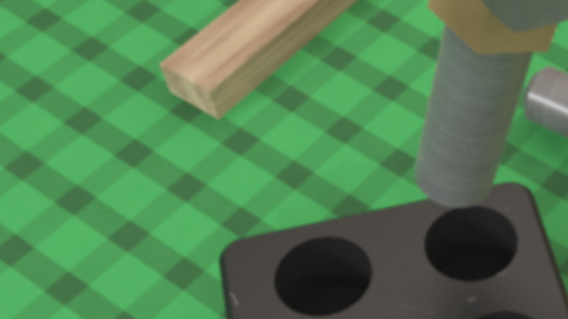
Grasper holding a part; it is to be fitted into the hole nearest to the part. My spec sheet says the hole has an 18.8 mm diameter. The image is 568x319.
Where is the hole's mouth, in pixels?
(471,242)

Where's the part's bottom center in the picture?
(452,181)

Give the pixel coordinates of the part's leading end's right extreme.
(480,182)

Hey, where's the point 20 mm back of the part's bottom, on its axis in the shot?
(470,112)

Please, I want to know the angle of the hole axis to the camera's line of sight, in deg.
36

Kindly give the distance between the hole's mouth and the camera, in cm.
22.4 cm

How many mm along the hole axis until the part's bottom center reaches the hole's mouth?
21.0 mm

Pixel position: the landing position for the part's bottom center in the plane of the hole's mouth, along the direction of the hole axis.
(459,247)

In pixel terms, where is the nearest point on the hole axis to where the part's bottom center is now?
(465,177)

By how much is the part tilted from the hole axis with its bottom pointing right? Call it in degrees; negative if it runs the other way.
-13

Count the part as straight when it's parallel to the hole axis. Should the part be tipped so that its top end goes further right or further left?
left

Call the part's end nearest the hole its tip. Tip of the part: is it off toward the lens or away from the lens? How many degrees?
Away from the lens, 3°

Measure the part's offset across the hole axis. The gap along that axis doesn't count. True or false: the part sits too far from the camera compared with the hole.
False

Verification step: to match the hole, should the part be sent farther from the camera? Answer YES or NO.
YES

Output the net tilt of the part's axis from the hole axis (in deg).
13
